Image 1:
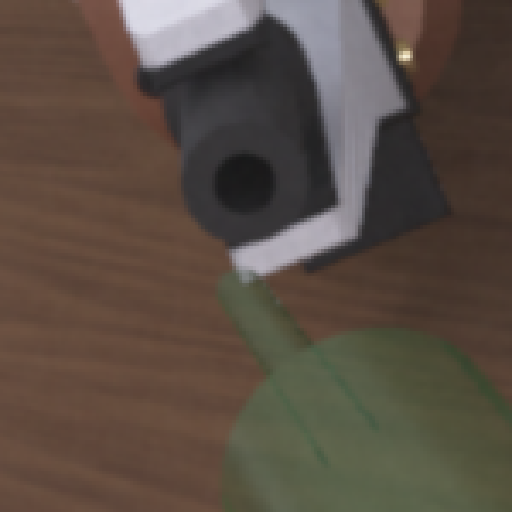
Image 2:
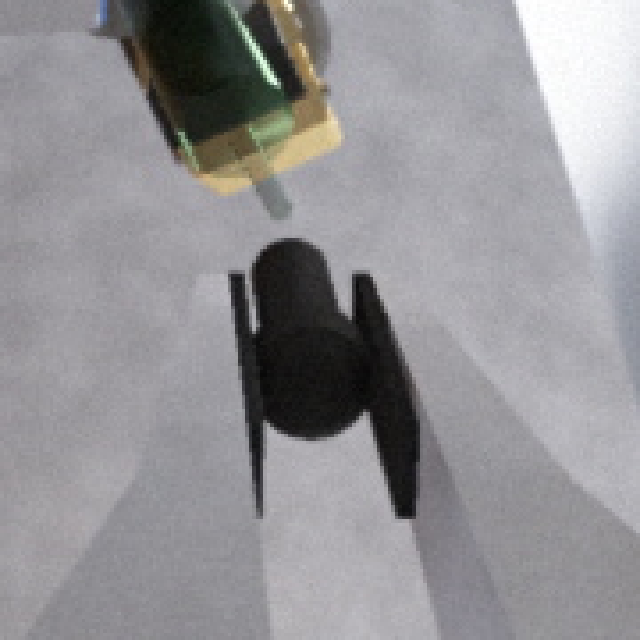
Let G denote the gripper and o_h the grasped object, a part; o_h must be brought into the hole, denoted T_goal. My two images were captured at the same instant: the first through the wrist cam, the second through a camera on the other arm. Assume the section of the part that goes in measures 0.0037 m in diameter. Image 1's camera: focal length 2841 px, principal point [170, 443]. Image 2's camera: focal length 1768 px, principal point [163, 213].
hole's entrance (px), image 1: [244, 183]
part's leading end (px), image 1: [239, 290]
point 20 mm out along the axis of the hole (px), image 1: [251, 267]
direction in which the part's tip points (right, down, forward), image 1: [-0.25, -0.43, 0.87]
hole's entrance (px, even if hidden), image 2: [290, 275]
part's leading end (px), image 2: [281, 211]
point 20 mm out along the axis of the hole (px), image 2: [279, 220]
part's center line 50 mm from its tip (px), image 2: [197, 53]
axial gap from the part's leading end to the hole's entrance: 0.0256 m
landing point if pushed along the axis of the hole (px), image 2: [295, 280]
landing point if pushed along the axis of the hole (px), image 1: [233, 179]
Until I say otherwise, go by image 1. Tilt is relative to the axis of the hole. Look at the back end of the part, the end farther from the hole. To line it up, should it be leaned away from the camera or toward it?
Toward it
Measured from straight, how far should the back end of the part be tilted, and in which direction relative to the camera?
7°, toward the camera
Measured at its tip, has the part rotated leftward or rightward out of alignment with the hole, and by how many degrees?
Leftward, 14°
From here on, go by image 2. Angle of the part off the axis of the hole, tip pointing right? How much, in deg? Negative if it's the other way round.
+9
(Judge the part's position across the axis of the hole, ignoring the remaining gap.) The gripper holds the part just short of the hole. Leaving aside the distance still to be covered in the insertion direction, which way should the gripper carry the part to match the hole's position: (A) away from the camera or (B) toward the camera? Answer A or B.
B
